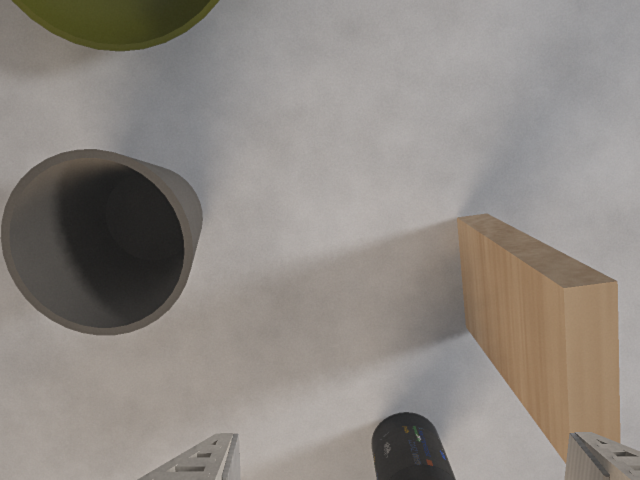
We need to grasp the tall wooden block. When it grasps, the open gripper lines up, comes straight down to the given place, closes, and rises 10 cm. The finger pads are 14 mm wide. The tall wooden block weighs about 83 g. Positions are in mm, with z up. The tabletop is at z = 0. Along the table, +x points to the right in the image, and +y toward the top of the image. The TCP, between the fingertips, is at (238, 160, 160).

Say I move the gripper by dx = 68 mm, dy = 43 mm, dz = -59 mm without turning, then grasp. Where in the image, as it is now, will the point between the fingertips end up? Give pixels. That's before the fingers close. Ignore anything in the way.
(571, 249)

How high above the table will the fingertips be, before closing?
101 mm

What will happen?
It's held firmly, and lifts cleanly.

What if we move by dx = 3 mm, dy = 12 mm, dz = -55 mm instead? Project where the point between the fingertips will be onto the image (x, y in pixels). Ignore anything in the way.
(388, 335)

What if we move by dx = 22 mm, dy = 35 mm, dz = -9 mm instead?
(482, 320)

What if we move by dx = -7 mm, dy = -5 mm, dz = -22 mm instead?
(370, 428)

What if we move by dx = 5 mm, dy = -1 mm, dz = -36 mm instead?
(401, 393)

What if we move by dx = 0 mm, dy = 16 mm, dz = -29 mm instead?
(390, 353)
